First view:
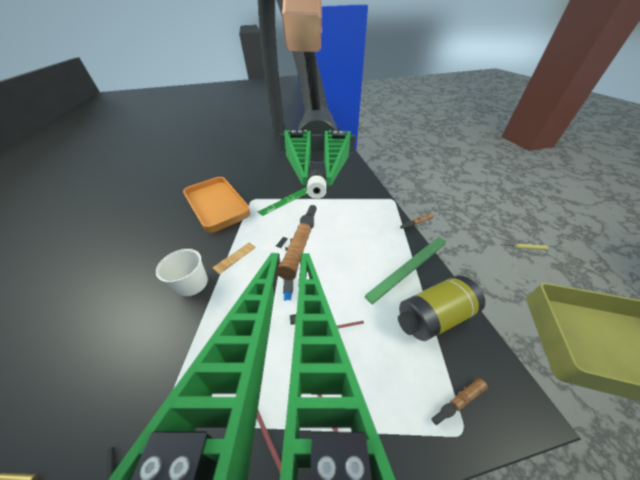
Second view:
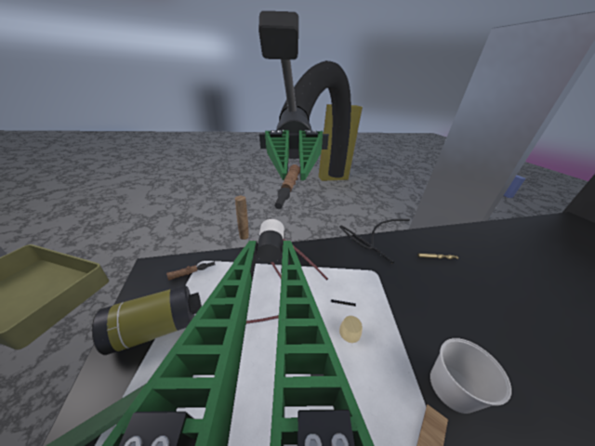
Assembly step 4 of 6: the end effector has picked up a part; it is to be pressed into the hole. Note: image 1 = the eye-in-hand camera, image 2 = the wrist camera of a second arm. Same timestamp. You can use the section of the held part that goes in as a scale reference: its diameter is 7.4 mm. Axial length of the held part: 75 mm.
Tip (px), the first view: (313, 207)
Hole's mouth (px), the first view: (316, 190)
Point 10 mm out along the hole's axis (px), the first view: (316, 195)
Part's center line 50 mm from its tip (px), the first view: (297, 246)
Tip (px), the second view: (278, 206)
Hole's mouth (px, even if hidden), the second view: (272, 227)
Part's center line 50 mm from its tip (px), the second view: (290, 180)
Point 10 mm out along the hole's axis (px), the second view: (273, 220)
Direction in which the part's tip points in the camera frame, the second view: [-0.19, 0.61, -0.77]
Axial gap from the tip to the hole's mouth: 30.1 mm
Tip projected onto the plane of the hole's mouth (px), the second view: (276, 228)
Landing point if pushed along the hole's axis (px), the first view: (313, 190)

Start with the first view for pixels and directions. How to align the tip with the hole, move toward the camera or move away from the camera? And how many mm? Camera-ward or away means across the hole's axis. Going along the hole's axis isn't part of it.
Toward, 0.1 mm

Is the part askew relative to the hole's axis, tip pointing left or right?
Right

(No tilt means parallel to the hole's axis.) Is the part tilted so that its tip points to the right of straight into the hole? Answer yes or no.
yes
